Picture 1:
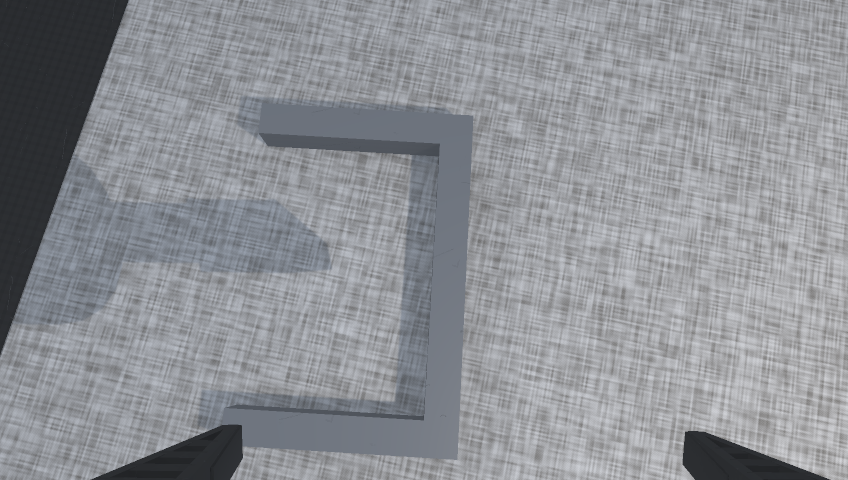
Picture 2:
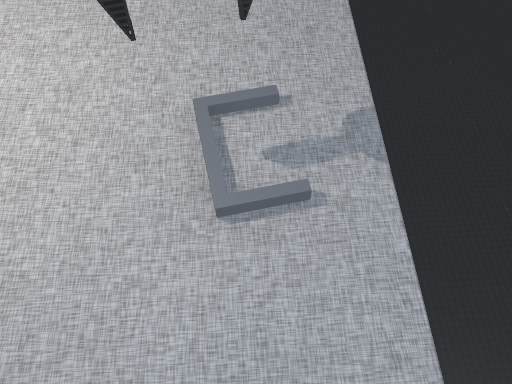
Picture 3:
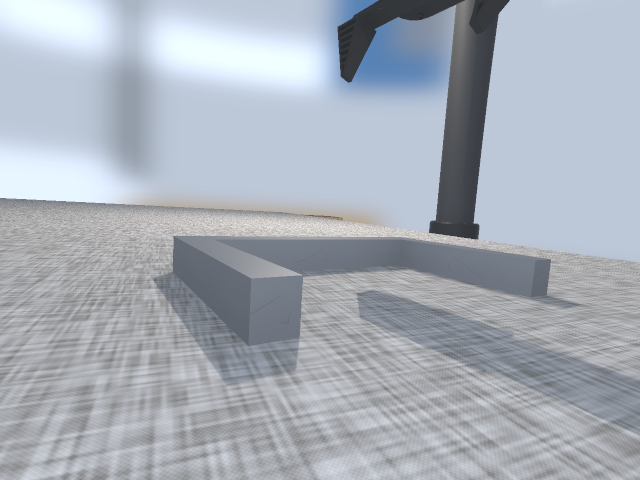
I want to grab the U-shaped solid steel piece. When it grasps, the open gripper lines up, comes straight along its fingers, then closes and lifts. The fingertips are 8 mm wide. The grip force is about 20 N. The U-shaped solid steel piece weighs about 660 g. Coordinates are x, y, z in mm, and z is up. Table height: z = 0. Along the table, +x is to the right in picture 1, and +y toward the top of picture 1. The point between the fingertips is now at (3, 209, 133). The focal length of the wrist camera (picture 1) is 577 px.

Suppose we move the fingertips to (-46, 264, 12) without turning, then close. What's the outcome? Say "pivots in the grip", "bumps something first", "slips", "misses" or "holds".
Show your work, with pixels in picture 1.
Open fingertips: (220, 274) and (444, 277)
Their height above the table: 12 mm
Way in: a finger hits the U-shaped solid steel piece at (446, 289).
Answer: bumps something first

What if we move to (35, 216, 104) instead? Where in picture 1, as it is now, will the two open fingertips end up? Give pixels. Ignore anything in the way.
(390, 398) and (750, 403)

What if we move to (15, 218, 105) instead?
(316, 391) and (678, 396)

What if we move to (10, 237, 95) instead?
(308, 325) and (642, 330)
